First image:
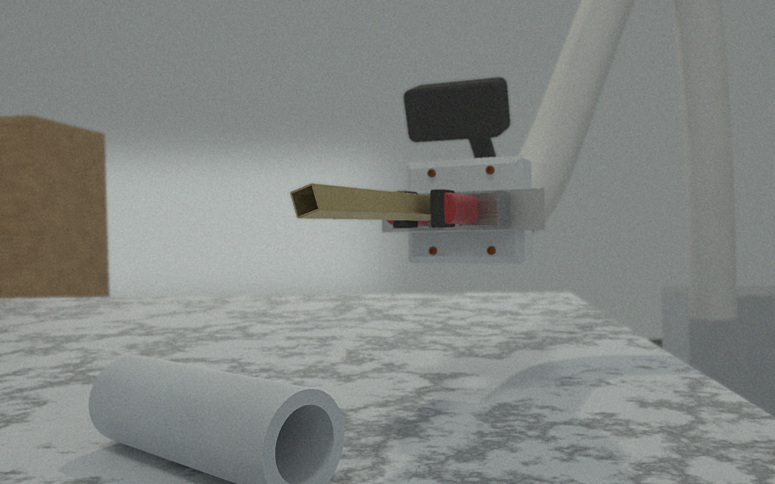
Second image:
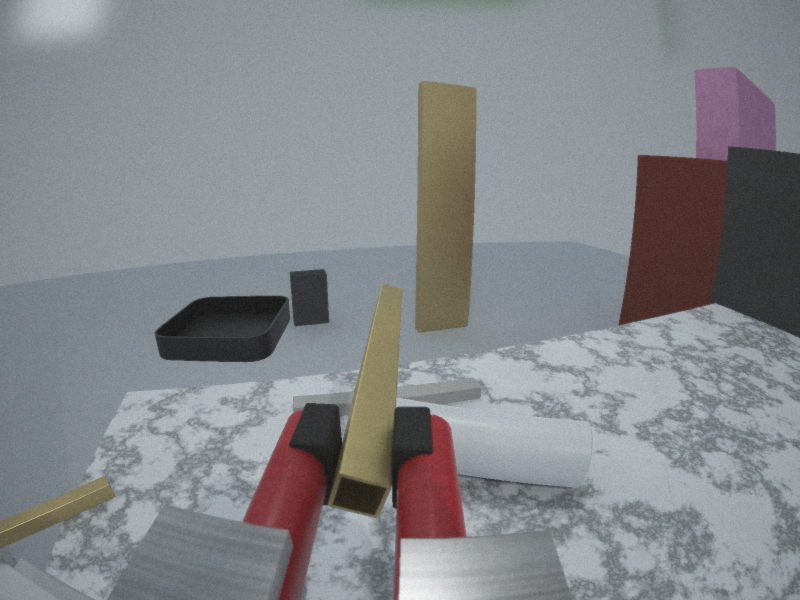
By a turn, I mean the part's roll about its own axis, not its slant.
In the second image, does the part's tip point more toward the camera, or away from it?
away

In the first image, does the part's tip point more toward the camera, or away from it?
toward

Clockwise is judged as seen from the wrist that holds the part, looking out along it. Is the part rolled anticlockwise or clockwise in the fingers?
clockwise

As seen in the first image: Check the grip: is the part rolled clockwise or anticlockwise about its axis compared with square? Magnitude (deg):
anticlockwise, 17 degrees

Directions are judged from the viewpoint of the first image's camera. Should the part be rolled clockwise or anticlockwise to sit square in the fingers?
clockwise
